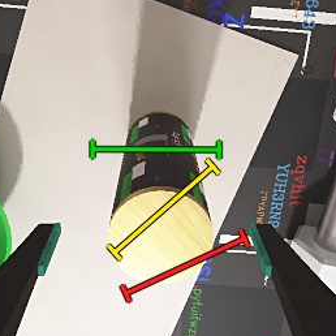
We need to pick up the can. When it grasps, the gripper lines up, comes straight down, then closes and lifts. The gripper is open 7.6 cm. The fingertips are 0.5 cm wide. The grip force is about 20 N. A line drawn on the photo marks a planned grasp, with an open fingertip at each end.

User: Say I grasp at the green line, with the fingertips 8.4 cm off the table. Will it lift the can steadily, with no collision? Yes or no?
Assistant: No
